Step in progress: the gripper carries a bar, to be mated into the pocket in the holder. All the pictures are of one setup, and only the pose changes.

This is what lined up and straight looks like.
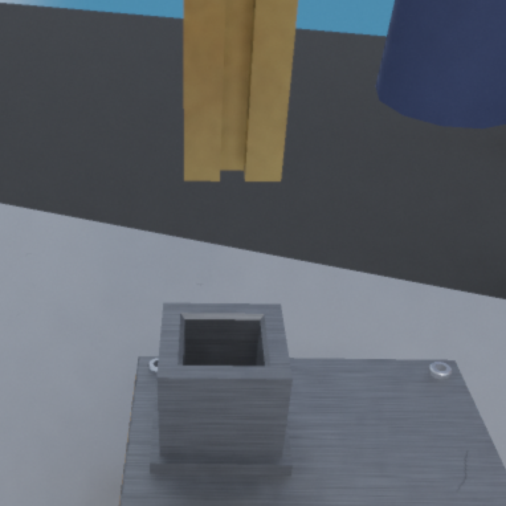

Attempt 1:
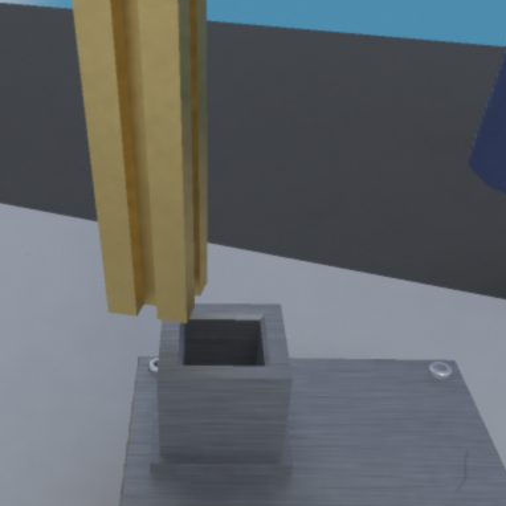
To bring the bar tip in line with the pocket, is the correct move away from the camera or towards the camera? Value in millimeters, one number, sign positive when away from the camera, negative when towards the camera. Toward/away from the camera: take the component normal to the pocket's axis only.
0
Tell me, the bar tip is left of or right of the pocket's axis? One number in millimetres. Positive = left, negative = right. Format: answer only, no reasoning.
12
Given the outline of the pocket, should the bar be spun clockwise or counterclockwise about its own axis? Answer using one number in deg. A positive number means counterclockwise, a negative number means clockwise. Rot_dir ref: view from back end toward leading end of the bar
15
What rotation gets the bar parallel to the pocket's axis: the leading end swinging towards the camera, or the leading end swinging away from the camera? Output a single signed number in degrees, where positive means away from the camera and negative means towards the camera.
2
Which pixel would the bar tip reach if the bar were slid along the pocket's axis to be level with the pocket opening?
[160, 337]
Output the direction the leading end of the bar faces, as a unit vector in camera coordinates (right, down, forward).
[0.03, 0.78, 0.63]
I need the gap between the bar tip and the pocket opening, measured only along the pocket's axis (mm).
10 mm

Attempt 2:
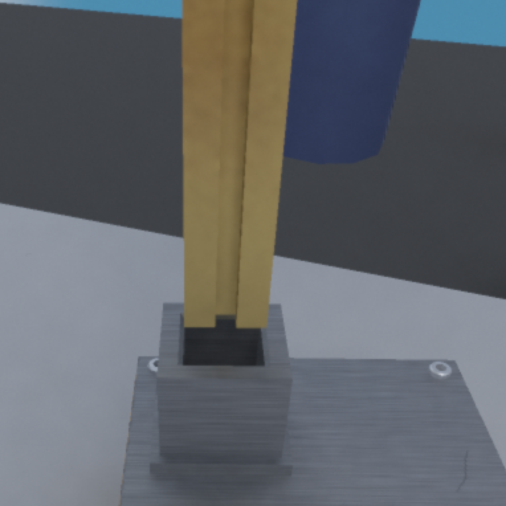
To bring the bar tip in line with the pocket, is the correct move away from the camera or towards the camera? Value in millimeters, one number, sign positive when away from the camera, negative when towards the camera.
0
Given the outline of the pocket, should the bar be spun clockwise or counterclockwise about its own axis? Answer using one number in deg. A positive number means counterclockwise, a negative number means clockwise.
0
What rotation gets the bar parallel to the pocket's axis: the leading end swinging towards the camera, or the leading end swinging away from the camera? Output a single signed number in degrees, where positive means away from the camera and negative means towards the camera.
0
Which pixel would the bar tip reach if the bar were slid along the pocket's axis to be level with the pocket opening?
[223, 338]
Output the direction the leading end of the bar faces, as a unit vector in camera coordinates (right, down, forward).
[0.01, 0.76, 0.65]
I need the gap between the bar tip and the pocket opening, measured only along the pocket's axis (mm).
8 mm

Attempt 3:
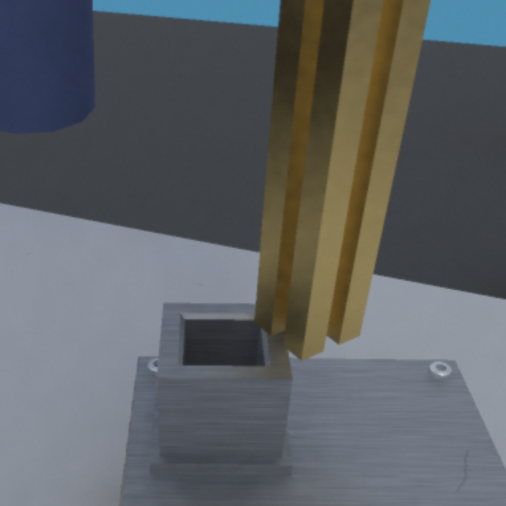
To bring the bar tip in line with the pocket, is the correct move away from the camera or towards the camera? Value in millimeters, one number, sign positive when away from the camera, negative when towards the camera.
-5
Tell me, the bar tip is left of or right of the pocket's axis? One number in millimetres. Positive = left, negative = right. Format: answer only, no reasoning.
-16
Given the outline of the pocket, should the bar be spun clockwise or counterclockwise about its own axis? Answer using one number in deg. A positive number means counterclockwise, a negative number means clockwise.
-33
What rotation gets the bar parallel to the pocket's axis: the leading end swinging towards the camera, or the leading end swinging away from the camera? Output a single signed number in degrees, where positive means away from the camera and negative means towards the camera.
0
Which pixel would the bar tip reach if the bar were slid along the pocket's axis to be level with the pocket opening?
[306, 329]
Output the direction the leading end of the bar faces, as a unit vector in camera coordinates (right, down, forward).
[0.00, 0.76, 0.65]
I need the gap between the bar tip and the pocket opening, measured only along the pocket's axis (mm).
0 mm

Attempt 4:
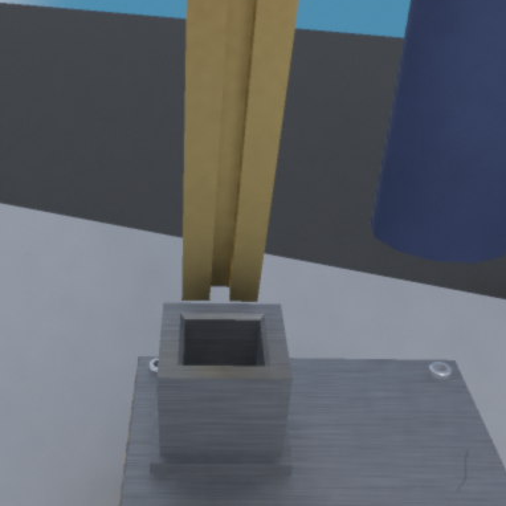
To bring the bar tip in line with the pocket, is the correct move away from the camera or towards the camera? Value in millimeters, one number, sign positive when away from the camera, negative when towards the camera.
-12
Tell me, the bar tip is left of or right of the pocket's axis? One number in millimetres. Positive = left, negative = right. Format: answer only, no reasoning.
1
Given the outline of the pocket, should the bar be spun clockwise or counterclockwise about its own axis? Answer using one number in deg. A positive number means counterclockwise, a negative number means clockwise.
-1
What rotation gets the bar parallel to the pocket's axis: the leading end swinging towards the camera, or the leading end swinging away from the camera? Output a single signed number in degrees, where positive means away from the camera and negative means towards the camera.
-10
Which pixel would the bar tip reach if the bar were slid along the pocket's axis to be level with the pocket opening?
[217, 305]
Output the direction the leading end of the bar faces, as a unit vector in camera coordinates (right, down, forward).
[-0.02, 0.64, 0.77]
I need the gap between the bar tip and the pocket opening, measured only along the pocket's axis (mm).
7 mm

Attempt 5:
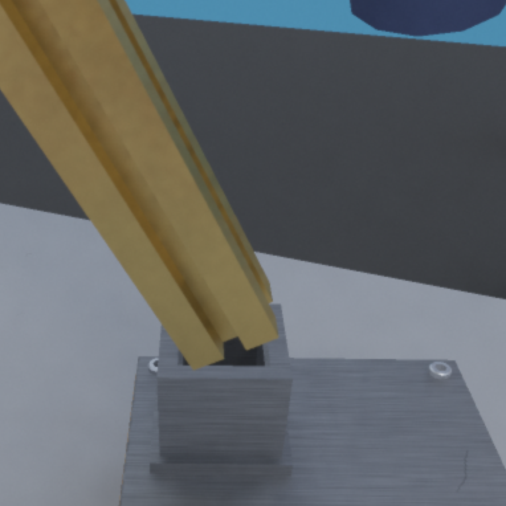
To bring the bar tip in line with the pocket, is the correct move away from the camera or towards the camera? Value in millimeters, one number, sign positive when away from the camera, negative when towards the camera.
15
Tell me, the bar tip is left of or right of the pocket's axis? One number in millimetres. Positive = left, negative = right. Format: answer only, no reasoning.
-2
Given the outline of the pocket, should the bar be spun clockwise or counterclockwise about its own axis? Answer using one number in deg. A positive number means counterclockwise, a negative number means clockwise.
-1
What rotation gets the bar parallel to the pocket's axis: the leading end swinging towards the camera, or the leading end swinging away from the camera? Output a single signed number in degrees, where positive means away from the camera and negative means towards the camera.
-6
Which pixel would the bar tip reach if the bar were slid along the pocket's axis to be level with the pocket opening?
[229, 386]
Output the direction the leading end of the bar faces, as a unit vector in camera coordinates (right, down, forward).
[0.46, 0.64, 0.62]
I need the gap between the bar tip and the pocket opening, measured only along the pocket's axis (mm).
14 mm

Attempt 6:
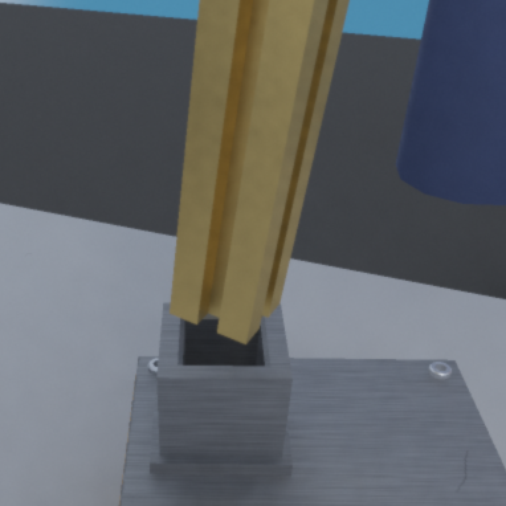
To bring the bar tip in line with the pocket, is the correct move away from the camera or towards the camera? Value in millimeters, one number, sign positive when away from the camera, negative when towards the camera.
6
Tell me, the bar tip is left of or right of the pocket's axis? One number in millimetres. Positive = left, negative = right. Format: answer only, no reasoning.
0
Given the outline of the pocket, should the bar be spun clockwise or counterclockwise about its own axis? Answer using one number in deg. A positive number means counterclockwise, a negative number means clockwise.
28
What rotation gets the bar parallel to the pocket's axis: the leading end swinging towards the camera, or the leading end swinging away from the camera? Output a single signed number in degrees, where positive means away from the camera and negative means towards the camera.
-1
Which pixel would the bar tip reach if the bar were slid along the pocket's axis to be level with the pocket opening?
[223, 357]
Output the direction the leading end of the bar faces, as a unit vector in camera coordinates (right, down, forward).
[-0.09, 0.74, 0.67]
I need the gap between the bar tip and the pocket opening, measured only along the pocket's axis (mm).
11 mm

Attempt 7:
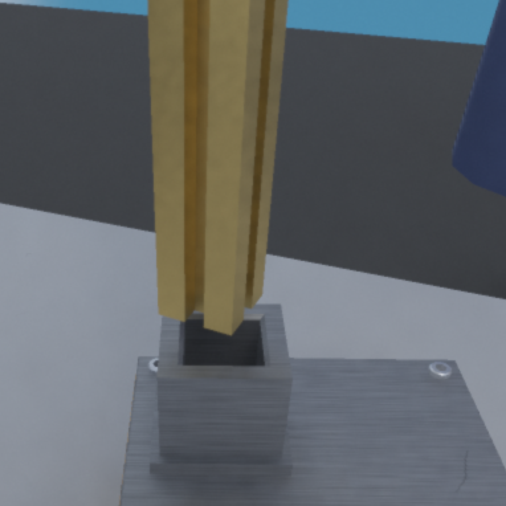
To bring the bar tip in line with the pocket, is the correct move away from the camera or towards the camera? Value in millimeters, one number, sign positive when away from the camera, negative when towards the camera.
0
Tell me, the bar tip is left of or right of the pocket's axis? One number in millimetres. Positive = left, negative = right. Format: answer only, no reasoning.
3
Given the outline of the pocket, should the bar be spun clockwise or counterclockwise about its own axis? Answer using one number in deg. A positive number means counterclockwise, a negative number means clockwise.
26
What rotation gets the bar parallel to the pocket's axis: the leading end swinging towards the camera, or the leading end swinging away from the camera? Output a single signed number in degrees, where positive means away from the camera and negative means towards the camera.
0
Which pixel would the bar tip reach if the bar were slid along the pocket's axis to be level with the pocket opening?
[210, 337]
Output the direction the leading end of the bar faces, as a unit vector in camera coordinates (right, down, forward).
[0.00, 0.76, 0.65]
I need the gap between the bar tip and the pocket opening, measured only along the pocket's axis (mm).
8 mm
